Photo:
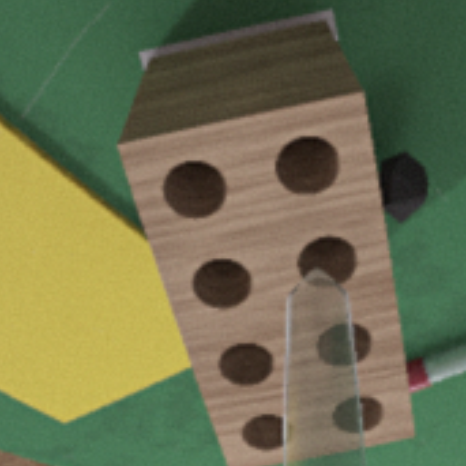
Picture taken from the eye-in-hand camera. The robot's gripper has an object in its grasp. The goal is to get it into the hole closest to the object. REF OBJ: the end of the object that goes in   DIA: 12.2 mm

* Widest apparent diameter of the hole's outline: 61 px
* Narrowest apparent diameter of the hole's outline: 51 px
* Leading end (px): x=316, y=275

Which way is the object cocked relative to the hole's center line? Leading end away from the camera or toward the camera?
Away

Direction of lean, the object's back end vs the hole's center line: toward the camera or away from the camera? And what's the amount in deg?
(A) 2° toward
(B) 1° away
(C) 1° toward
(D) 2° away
A
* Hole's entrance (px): x=327, y=262

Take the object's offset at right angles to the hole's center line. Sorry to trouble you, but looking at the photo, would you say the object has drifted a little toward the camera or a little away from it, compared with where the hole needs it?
toward
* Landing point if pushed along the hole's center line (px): x=311, y=244
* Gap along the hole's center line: 12.4 mm

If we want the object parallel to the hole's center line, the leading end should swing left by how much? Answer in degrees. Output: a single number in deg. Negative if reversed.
+4

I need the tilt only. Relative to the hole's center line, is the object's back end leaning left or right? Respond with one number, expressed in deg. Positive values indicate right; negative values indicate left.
-4
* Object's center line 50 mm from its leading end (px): x=324, y=447
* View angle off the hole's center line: 33°
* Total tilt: 5°
